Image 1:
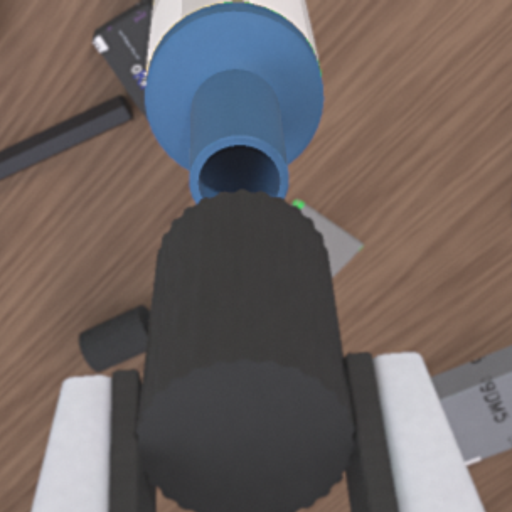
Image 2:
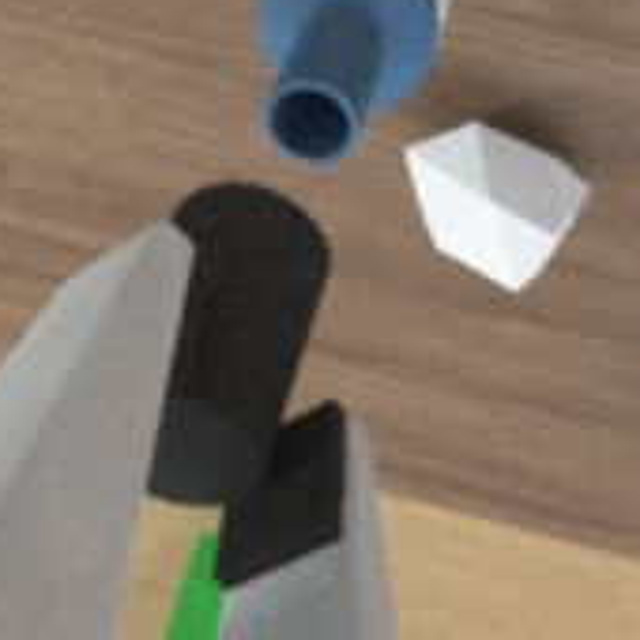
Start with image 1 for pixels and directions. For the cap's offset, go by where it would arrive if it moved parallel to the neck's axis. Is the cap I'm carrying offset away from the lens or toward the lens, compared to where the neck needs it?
It's offset toward the lens.

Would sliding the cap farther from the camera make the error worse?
No

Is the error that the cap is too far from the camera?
No

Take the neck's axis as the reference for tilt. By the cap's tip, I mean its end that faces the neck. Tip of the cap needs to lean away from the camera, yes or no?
No

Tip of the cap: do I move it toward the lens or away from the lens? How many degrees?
Toward the lens, 2°

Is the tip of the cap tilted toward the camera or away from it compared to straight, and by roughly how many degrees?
Away from the camera, 2°
